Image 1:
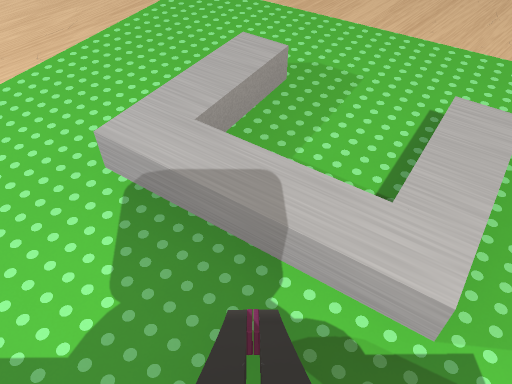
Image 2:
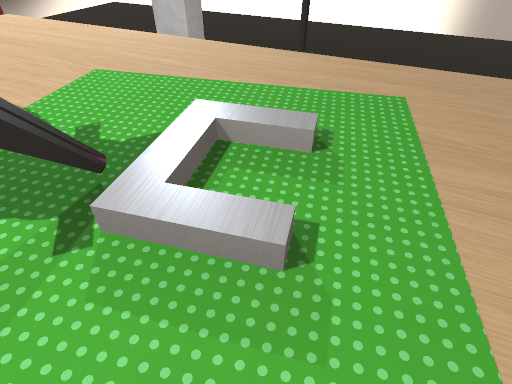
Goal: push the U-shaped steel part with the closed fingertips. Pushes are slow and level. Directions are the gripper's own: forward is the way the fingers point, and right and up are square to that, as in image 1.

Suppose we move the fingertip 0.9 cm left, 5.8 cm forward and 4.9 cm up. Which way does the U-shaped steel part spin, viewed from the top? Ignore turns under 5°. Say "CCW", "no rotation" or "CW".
CW
